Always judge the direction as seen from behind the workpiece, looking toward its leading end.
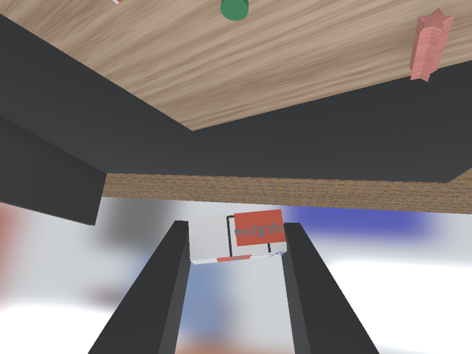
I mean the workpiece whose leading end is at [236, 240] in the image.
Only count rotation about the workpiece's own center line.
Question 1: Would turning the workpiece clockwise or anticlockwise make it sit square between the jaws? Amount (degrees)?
clockwise, 6.8°
